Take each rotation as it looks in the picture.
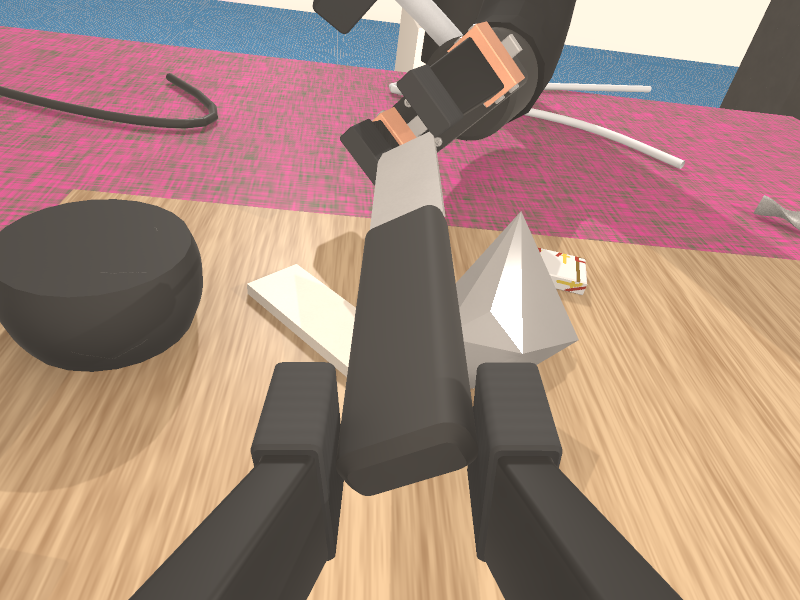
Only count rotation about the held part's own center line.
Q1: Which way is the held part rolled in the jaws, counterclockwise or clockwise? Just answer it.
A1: counterclockwise
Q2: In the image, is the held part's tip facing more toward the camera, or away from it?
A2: away
